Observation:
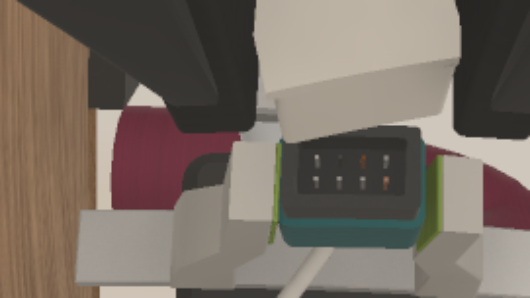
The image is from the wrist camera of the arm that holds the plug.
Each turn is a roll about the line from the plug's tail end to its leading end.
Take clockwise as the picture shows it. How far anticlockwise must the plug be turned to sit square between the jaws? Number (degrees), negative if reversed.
-13.7

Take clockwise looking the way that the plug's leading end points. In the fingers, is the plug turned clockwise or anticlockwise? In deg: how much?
13.7° anticlockwise

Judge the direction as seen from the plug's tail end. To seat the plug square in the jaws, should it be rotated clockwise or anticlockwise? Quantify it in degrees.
13.7° clockwise
